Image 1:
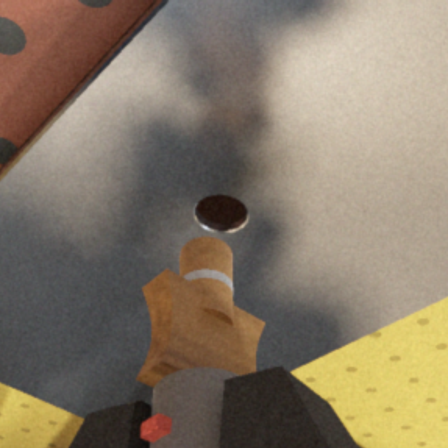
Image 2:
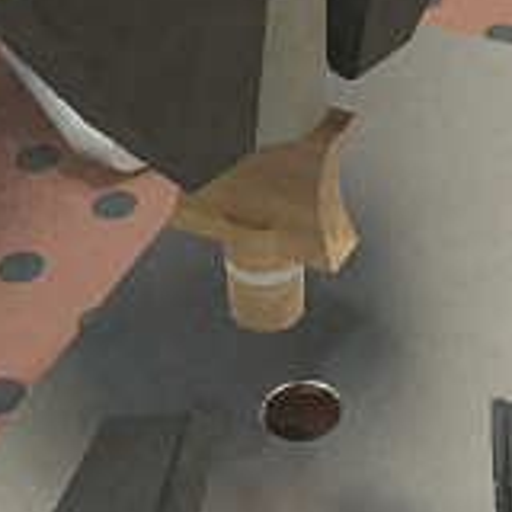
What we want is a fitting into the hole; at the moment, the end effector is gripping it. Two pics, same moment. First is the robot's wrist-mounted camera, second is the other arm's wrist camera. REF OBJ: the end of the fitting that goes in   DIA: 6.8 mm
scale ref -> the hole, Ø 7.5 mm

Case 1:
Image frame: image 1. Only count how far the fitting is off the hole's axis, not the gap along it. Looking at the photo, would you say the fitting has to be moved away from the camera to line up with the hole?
Yes
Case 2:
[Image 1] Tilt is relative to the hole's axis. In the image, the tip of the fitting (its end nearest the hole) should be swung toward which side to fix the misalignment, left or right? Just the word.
right
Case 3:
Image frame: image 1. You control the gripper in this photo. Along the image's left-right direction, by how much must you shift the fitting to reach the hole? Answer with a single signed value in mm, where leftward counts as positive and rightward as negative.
-1 mm
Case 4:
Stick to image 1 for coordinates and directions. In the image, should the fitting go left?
No
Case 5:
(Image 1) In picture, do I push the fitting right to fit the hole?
Yes
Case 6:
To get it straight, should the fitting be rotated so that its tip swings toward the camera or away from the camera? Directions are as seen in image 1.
Toward the camera
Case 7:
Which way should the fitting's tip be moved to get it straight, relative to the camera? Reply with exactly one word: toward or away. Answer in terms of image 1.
toward
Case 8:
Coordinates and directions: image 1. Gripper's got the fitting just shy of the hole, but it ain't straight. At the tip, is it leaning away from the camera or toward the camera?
Away
